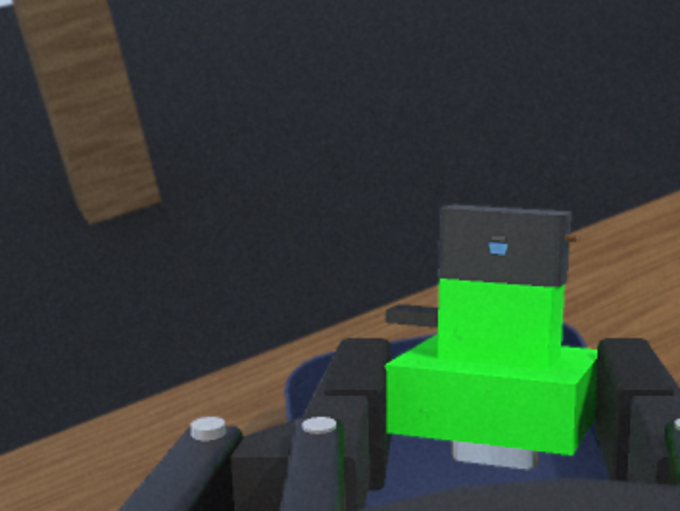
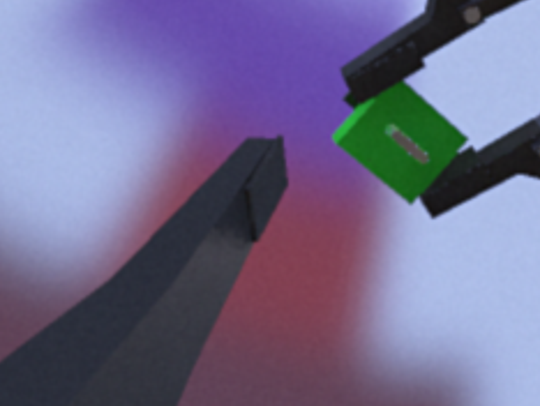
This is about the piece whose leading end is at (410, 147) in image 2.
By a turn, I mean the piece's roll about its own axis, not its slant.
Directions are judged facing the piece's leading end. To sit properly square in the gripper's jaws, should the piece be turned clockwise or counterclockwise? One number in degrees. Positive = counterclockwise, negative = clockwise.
-16.3
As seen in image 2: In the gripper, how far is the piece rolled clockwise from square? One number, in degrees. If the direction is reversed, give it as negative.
-16.3
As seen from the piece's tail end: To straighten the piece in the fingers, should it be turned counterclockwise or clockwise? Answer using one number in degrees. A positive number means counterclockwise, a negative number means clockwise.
+16.3
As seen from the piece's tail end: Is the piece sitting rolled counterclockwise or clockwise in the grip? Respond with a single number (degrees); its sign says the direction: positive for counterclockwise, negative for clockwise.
-16.3
